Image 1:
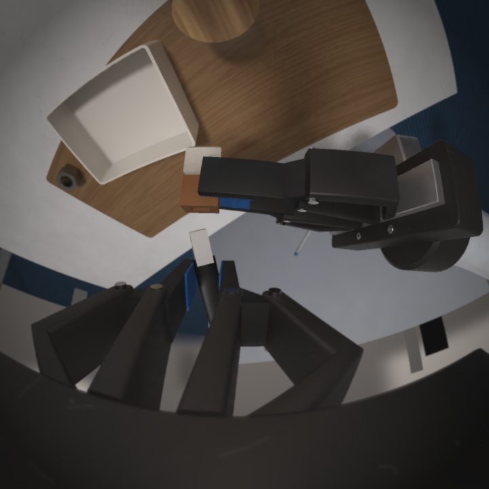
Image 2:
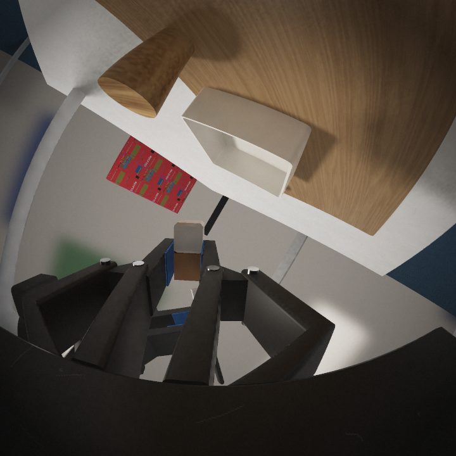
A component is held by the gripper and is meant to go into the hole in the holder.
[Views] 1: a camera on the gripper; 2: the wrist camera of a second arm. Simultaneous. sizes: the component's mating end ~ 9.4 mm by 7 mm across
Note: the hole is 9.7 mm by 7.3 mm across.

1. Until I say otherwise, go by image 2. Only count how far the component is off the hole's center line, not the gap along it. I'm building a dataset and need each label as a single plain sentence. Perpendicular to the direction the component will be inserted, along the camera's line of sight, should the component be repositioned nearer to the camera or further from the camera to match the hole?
It should be repositioned nearer to the camera.
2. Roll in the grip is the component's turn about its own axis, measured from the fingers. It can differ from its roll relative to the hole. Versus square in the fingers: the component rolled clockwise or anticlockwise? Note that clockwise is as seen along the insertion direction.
Clockwise
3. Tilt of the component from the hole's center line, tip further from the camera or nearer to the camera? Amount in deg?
Further, 14°
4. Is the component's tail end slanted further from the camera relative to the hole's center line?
No
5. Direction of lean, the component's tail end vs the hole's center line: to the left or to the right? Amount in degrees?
Right, 13°
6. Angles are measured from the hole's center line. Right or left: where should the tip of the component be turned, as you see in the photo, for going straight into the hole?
right
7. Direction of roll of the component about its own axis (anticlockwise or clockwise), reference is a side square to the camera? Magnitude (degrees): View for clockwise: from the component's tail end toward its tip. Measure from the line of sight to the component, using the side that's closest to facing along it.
Hard to tell from this view: somewhere between 35° clockwise and 1° clockwise. A closer look or another angle would help.
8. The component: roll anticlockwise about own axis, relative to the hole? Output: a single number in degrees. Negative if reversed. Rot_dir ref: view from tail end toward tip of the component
-14
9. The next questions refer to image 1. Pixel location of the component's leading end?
[197, 230]
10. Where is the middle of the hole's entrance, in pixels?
[200, 209]
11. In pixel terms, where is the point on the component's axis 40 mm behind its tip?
[213, 297]
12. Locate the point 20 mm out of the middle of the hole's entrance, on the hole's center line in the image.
[198, 247]
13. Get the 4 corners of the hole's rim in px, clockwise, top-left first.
[190, 207], [209, 208], [210, 211], [192, 211]
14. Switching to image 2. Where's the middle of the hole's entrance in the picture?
[189, 274]
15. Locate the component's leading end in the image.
[196, 288]
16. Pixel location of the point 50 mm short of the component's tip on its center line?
[212, 352]
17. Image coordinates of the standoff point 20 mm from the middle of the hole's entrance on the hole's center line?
[189, 301]
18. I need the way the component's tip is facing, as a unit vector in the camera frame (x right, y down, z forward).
[-0.20, -0.98, 0.06]
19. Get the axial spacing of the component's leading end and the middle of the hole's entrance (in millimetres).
11 mm
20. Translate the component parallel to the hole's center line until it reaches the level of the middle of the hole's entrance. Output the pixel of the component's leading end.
[196, 274]
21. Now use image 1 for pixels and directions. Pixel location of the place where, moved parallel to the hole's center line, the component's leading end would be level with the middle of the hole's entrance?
[198, 211]
